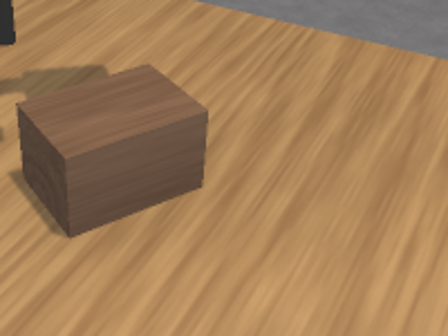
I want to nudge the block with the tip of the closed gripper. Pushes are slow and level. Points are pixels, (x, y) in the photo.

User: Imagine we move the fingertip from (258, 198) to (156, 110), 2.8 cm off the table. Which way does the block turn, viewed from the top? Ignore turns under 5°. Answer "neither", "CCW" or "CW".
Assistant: CCW
